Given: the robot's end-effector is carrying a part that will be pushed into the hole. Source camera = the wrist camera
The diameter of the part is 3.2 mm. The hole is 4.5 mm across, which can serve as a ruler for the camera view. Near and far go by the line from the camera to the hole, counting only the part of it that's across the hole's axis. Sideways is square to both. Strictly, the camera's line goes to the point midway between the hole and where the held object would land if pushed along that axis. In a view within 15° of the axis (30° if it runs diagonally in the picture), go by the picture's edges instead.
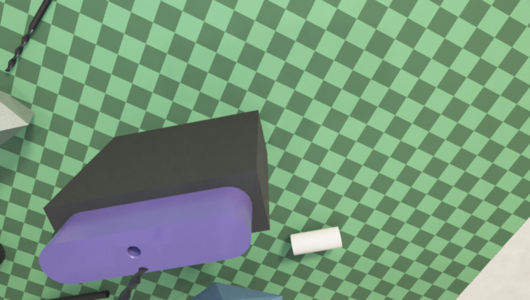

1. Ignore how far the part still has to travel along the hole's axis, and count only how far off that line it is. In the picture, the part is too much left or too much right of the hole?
Too much right
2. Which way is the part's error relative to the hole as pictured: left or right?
Right
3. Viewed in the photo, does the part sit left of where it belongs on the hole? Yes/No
No
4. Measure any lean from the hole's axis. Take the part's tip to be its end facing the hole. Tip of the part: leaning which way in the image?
Right
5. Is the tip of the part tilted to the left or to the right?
The tip is tilted to the right.
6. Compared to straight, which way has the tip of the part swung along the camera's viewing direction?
Away from the camera
